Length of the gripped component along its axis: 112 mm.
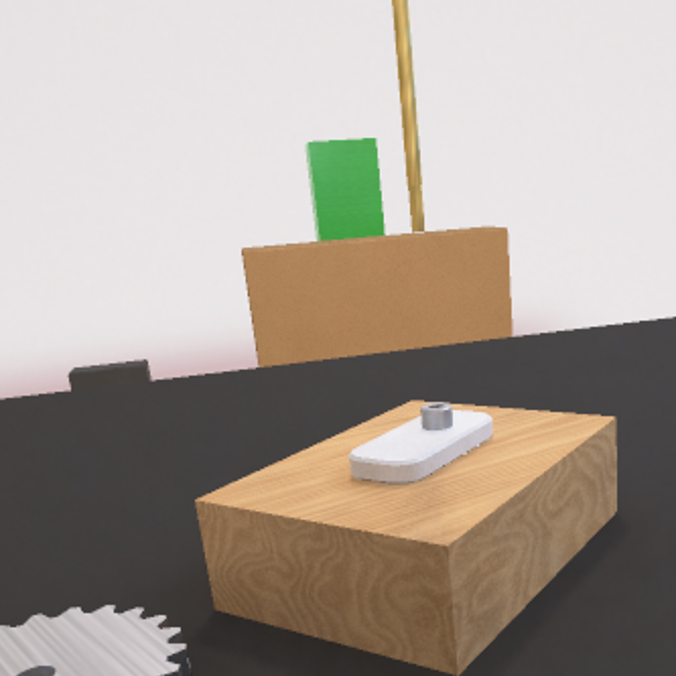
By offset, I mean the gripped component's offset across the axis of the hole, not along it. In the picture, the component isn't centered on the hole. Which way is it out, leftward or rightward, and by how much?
Leftward, 0.8 mm

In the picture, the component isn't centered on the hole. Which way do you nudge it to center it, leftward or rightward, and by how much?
Rightward, 0.8 mm

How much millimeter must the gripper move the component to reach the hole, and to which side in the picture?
0.8 mm to the right
